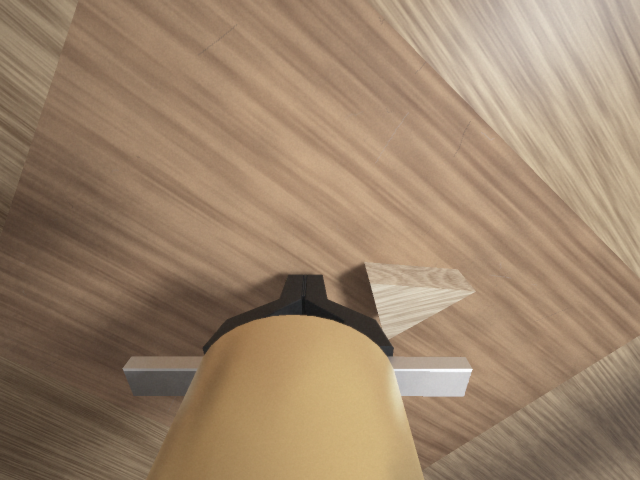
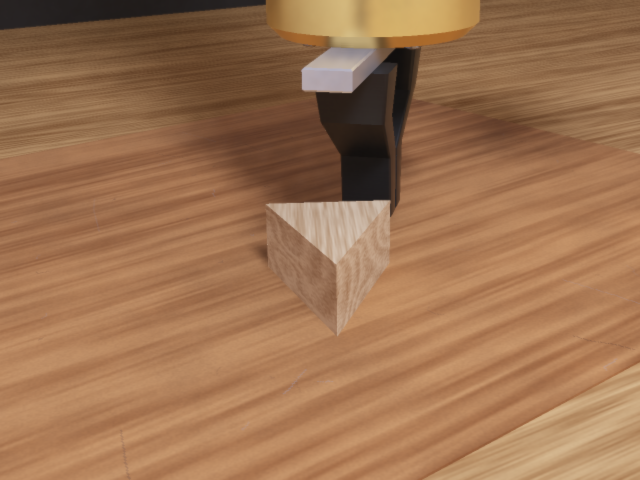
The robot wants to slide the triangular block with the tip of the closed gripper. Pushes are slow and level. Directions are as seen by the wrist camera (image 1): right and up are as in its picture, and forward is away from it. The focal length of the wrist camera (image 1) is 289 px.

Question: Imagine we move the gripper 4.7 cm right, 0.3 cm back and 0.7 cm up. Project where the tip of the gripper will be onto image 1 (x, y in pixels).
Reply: (399, 275)

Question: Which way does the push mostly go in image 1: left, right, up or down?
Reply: right

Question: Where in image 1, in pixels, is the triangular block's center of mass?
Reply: (404, 294)

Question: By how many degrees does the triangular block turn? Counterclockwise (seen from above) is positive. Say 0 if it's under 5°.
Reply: -33

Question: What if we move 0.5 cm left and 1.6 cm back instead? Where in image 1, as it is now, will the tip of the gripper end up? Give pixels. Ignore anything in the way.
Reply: (292, 293)
